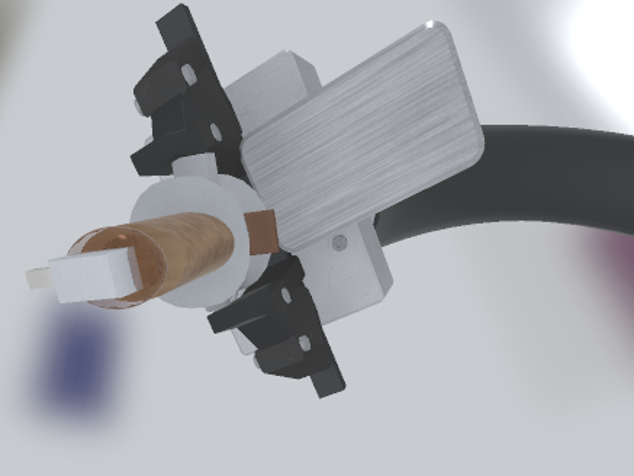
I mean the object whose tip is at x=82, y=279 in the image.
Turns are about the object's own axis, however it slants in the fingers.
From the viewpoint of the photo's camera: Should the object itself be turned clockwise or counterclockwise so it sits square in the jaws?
counterclockwise

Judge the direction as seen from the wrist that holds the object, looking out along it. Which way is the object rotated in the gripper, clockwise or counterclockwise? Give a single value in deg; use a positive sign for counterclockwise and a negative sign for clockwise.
17

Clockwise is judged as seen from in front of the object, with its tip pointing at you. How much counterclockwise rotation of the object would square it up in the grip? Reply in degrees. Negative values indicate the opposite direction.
17
